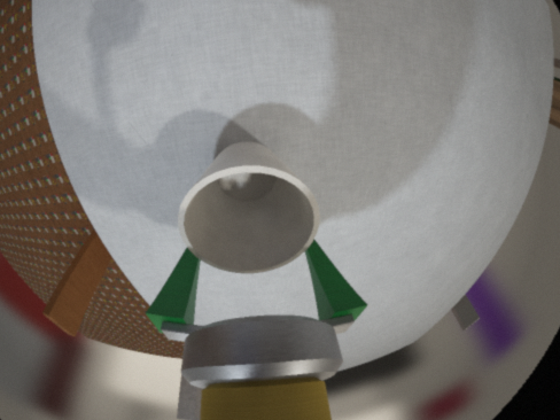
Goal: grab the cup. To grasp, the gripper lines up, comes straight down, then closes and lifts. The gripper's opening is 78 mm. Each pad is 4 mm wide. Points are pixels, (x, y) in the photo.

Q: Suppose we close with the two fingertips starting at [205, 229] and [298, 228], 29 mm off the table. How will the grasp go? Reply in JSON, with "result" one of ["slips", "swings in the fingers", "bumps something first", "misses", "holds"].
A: {"result": "slips"}
